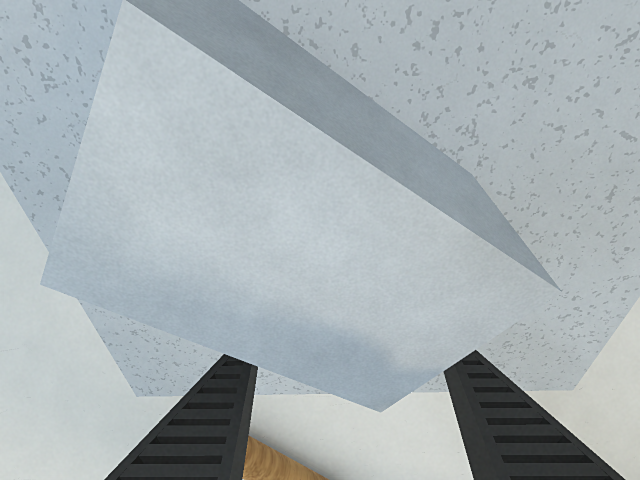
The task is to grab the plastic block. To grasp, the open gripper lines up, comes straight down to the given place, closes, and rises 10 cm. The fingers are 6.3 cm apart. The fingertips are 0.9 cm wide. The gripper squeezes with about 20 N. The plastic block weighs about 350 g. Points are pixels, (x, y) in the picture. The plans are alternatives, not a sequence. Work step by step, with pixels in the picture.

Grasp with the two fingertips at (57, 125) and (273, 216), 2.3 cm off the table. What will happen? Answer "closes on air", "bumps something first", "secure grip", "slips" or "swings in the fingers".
Way in: a finger hits the plastic block at (267, 316).
Answer: bumps something first

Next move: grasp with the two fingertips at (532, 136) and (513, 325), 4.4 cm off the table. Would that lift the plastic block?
Way in: clear.
The fingers overlap it by 1.6 cm from their tips.
They meet a corner or a slope.
That's too steep for friction to hold.
Answer: No
